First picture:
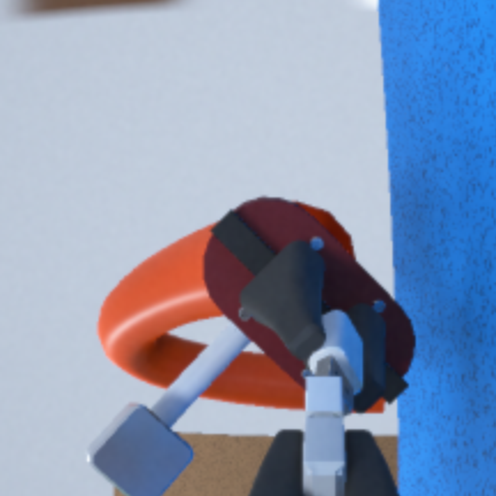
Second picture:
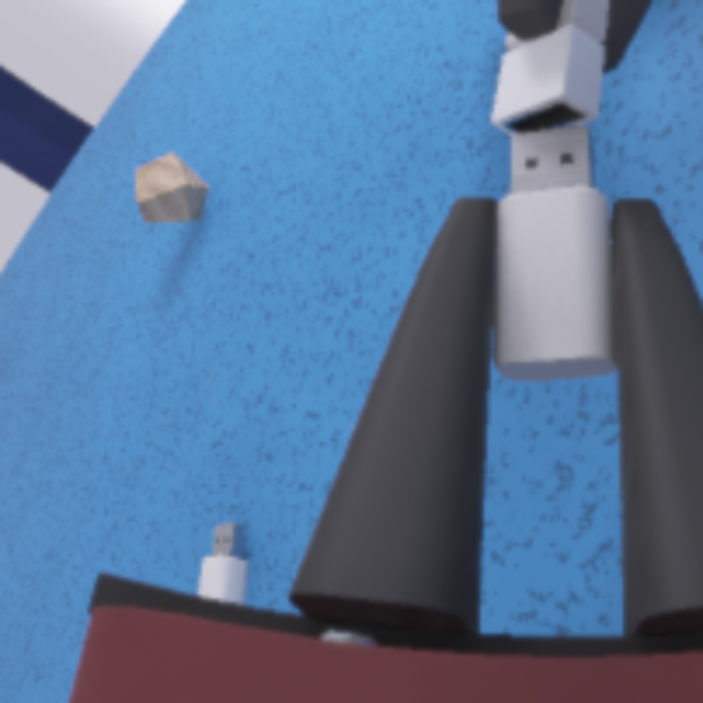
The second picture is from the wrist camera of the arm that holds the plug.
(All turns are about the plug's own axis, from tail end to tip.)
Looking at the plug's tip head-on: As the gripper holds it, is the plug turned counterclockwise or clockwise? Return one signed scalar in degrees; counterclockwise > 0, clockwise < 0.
-14.4
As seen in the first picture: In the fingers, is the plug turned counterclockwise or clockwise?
Clockwise
